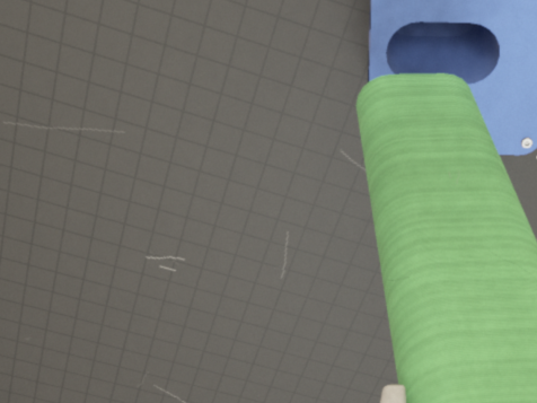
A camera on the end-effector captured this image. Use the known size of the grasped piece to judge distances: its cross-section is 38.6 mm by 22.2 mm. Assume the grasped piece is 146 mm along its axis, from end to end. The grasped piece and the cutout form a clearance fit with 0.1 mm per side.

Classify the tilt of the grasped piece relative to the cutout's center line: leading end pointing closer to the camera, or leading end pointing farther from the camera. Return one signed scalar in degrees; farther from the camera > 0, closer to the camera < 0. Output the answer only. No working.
-5
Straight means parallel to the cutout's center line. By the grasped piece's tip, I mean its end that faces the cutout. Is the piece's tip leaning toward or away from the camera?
It's leaning toward the camera.
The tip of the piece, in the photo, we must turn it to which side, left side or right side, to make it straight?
right
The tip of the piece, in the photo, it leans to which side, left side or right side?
left
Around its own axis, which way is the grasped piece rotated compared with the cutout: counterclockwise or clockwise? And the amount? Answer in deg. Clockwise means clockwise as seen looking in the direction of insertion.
0°
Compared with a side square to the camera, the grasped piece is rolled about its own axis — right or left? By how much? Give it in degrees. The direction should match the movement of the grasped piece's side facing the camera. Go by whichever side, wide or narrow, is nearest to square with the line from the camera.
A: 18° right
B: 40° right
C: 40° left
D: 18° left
A
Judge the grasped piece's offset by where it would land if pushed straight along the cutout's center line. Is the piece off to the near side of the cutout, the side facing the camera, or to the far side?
far
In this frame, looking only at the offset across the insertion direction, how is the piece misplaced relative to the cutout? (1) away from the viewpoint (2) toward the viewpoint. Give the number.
1
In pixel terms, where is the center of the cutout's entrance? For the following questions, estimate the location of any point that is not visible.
(442, 53)
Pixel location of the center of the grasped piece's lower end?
(414, 104)
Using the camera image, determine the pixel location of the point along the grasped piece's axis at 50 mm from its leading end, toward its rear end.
(440, 194)
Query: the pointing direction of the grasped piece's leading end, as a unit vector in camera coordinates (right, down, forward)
[-0.07, -0.57, 0.82]
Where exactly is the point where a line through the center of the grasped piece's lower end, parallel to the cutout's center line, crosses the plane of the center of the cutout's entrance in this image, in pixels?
(412, 81)
